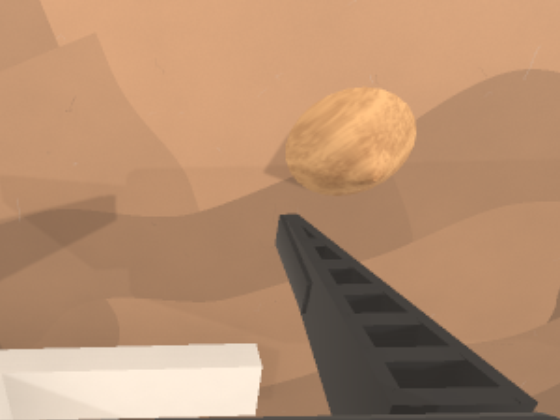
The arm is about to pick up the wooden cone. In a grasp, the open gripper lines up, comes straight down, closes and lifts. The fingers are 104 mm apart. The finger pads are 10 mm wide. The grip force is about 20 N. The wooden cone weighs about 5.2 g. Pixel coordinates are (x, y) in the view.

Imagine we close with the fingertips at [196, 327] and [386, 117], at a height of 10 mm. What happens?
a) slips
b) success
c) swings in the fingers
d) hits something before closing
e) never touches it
a
